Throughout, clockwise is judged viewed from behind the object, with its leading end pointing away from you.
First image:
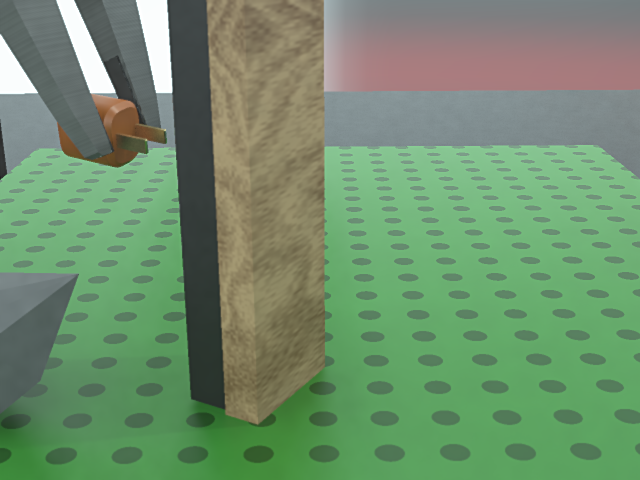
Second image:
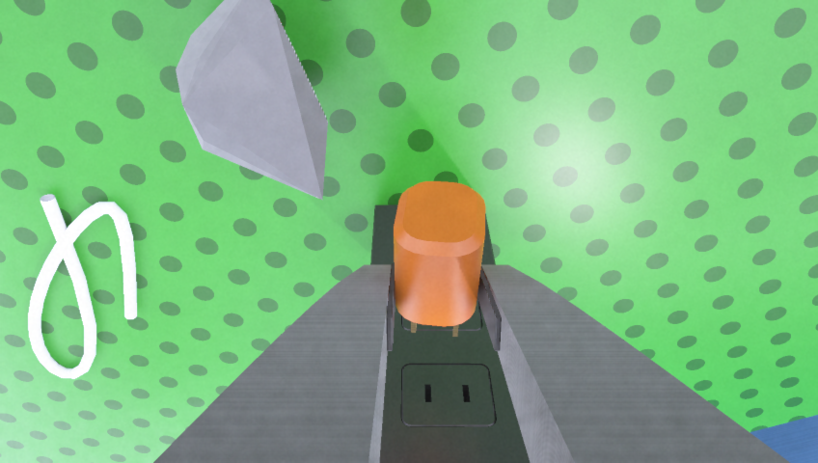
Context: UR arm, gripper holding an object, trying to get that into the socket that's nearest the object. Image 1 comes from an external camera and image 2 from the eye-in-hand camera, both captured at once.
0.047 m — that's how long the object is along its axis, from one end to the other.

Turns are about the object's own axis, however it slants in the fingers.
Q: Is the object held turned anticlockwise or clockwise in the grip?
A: Clockwise

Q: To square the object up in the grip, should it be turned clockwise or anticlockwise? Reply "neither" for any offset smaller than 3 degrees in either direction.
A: Anticlockwise
